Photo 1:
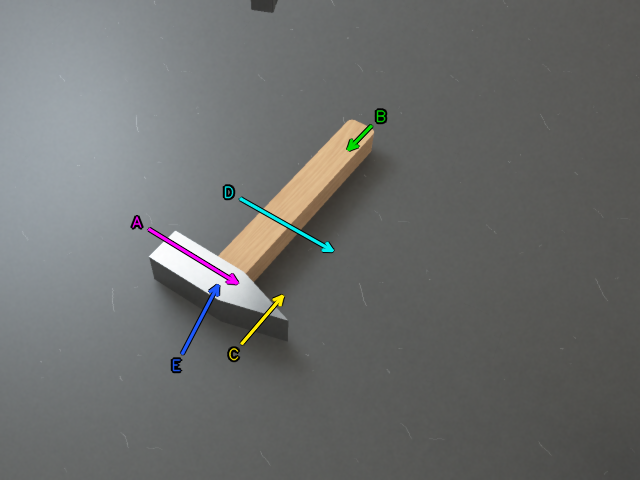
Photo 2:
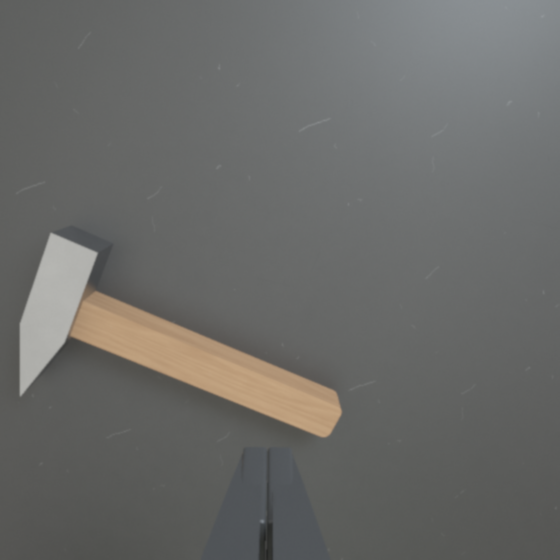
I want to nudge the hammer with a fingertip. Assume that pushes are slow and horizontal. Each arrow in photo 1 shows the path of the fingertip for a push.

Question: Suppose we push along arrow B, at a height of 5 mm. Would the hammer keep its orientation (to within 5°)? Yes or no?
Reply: Yes
